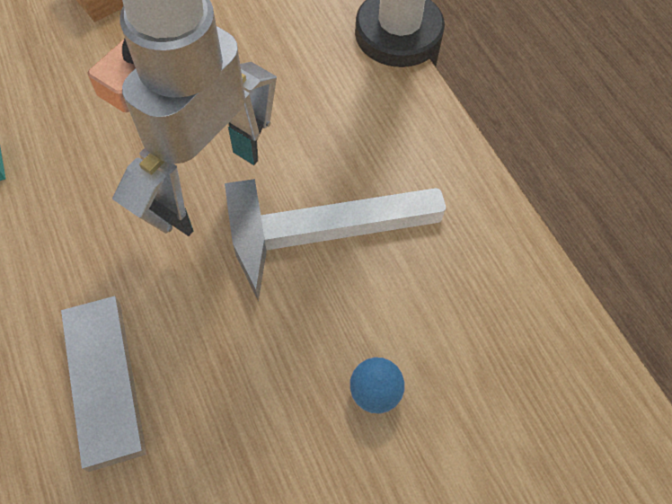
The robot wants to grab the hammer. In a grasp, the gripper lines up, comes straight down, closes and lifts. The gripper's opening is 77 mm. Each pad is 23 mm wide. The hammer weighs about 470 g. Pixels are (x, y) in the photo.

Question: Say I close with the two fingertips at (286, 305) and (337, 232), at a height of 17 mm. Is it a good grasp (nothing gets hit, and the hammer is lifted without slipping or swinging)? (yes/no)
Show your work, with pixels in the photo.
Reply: Way in: a finger hits the hammer at (326, 224).
Answer: no
